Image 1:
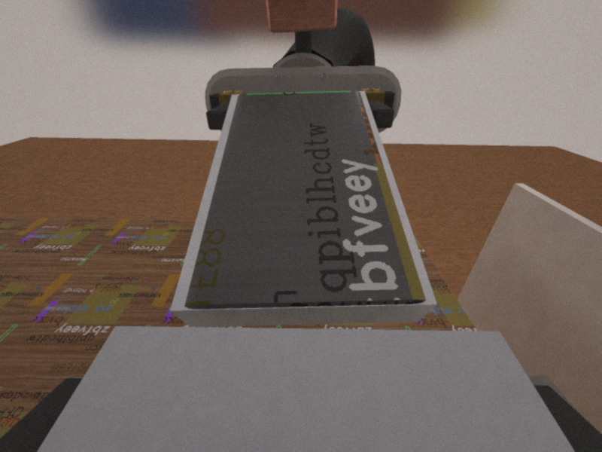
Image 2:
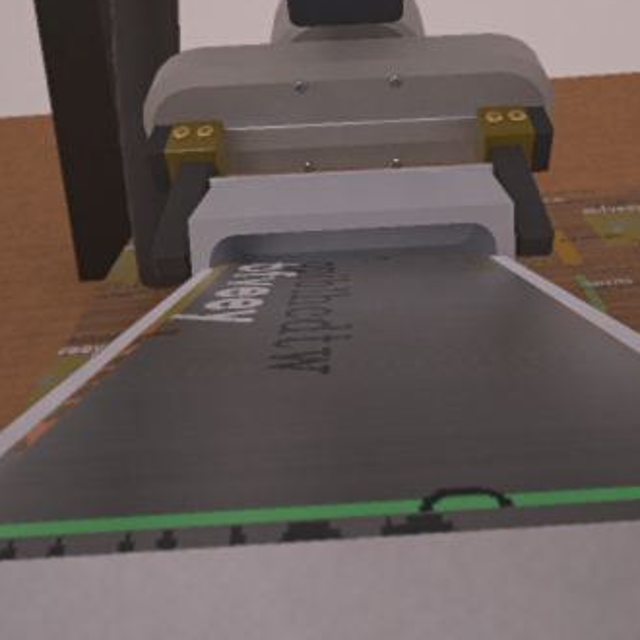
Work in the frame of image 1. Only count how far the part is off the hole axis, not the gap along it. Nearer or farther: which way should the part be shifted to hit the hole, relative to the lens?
Nearer

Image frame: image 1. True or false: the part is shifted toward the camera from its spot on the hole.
False

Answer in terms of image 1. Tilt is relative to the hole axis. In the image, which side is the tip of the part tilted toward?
Right

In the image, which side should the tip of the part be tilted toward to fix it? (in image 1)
Left

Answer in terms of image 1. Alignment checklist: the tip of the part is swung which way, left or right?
right

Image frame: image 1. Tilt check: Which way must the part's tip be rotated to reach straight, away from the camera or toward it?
The tip must be rotated 15° toward the camera.
